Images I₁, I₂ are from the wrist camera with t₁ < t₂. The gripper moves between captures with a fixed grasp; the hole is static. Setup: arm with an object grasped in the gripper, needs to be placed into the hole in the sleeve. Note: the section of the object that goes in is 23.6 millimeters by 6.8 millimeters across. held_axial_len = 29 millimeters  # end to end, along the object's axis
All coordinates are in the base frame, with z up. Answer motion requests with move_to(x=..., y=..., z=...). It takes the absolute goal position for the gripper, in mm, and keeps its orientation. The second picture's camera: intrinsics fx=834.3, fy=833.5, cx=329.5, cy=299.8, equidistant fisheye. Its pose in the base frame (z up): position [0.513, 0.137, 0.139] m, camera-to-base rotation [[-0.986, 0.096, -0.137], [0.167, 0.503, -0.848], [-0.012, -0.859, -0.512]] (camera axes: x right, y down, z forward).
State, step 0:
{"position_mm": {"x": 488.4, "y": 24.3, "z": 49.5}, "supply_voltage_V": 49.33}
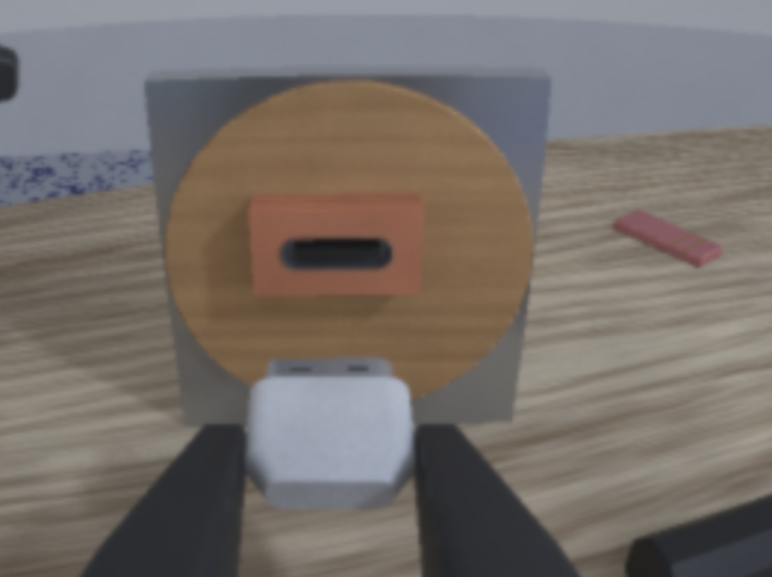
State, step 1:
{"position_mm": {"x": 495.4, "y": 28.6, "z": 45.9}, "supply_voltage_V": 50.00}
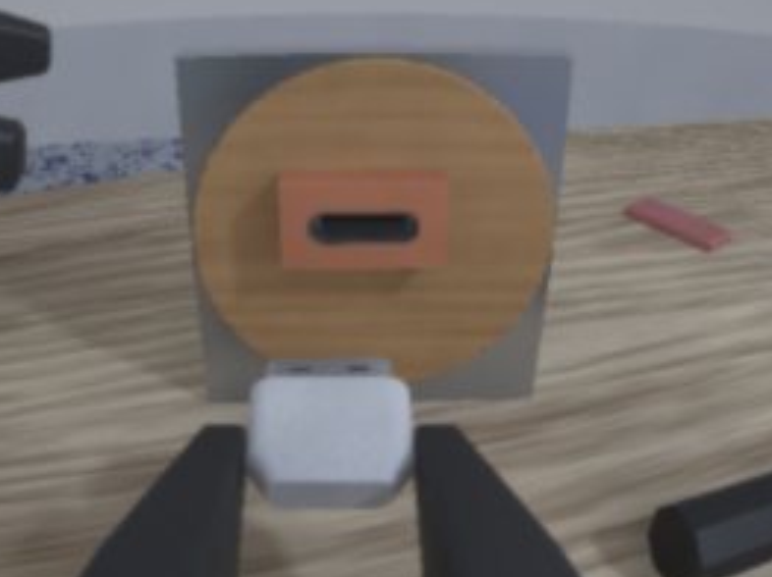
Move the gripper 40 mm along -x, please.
move_to(x=455.4, y=28.6, z=45.9)
